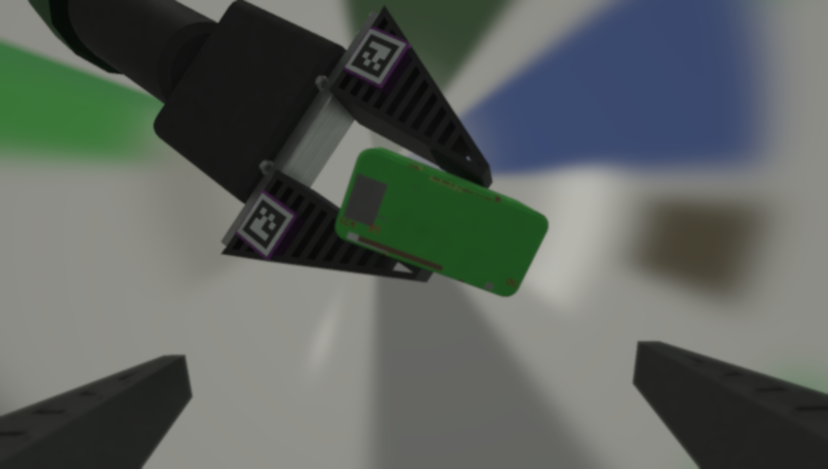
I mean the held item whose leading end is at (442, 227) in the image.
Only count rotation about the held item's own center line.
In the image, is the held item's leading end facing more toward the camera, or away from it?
Toward
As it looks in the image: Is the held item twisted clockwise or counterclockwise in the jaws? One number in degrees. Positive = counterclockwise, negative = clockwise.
13.3
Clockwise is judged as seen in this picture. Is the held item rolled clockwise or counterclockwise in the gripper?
Counterclockwise
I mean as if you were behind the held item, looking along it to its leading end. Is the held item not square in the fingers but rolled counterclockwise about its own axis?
No
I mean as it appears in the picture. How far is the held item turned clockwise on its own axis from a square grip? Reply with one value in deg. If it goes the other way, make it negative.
-13.3
